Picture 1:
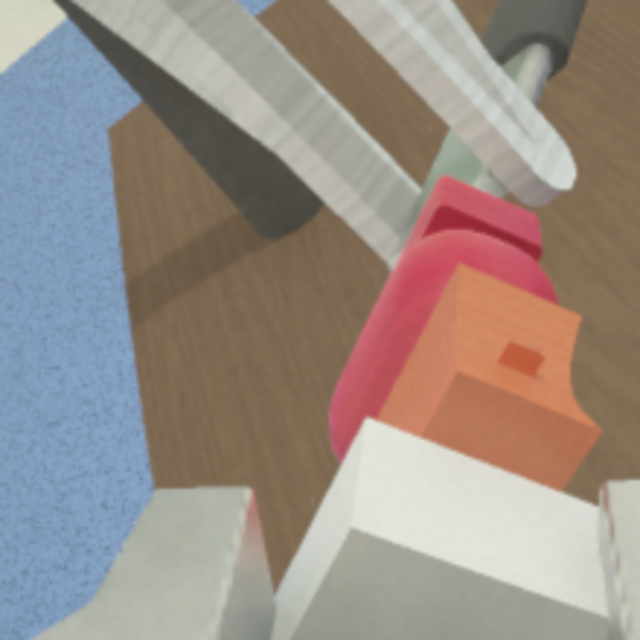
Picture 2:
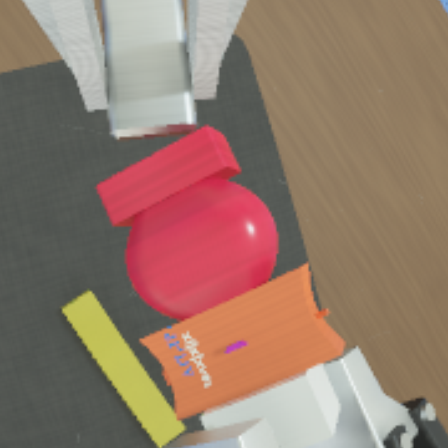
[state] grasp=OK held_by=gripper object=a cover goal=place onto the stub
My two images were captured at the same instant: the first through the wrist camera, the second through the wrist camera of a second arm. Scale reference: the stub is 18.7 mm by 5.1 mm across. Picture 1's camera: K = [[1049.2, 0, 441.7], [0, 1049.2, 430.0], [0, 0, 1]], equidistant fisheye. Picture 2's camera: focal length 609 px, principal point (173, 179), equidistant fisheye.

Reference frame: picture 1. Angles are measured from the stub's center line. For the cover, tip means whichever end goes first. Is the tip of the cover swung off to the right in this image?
No.
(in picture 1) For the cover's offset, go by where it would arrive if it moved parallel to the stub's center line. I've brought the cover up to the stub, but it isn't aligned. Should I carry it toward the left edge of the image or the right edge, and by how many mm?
The left edge, 2.3 mm
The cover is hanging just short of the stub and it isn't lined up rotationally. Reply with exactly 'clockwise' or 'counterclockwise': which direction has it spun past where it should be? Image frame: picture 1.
counterclockwise
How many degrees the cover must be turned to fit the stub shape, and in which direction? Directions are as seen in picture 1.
21° clockwise
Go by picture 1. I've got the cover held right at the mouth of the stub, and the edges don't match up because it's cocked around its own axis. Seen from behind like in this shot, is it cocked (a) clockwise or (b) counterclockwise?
b
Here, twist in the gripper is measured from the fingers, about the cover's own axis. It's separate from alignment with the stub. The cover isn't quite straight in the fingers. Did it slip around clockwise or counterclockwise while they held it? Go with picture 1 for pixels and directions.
It slipped around clockwise, 27 degrees.
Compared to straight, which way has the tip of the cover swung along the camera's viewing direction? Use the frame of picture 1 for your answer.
Away from the camera
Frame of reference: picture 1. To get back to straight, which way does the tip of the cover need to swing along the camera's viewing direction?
Toward the camera
